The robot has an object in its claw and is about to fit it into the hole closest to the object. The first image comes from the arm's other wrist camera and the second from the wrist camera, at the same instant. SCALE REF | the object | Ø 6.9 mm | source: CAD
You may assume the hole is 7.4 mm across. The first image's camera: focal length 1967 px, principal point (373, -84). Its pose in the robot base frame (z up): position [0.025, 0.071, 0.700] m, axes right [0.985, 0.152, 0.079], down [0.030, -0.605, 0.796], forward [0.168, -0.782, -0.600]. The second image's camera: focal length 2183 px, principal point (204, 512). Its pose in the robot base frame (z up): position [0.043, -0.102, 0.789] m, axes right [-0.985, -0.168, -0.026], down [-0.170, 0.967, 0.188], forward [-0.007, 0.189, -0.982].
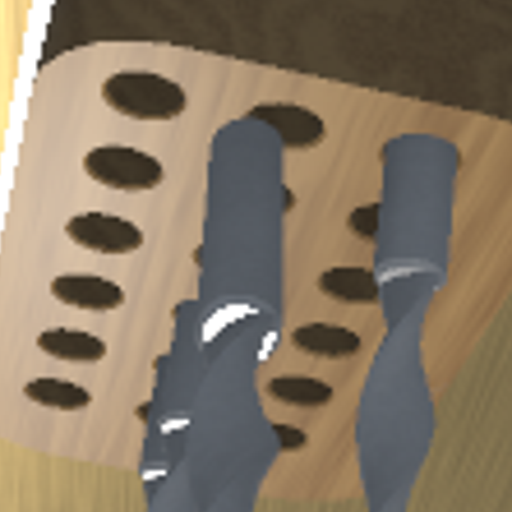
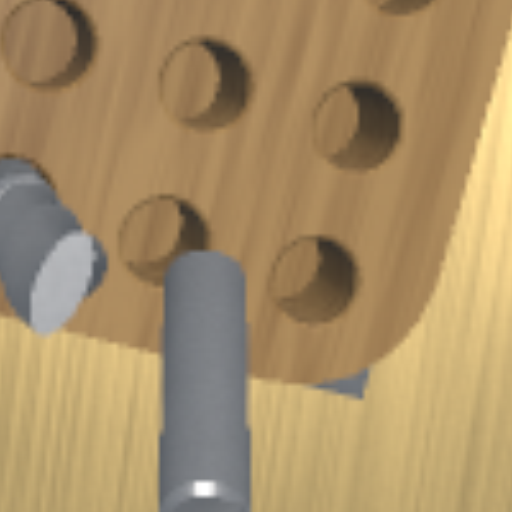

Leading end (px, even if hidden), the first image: (247, 147)
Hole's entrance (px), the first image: (284, 127)
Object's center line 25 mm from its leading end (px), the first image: (240, 296)
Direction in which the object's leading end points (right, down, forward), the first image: [-0.04, -0.38, 0.93]
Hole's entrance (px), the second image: (165, 243)
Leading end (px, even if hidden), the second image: (204, 278)
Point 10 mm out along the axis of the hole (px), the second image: (181, 257)
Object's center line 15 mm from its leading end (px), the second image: (204, 390)
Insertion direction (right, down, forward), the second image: [-0.15, -0.23, 0.96]
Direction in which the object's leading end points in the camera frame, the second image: [0.00, -0.66, 0.75]
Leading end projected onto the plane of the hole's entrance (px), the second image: (197, 272)
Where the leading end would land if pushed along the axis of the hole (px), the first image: (253, 110)
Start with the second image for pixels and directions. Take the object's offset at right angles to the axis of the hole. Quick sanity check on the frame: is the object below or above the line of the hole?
Below
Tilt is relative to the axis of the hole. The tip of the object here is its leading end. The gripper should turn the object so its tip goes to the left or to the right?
So the tip goes to the left.
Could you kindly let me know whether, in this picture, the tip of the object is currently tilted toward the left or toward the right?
The tip is tilted toward the right.
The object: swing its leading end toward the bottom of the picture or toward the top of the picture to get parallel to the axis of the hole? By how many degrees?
28° down
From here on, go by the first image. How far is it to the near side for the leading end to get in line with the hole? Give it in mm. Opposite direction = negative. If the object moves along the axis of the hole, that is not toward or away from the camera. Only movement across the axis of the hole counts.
-2.1
